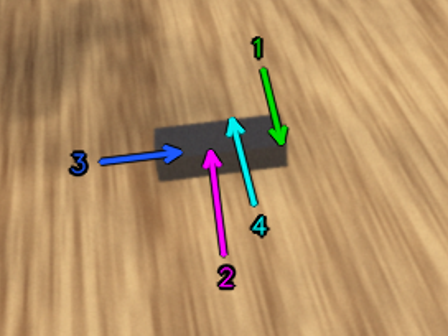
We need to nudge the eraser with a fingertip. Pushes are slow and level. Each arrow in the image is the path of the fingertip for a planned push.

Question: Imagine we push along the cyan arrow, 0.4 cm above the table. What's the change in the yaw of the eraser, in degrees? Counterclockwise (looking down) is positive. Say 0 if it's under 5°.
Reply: 51
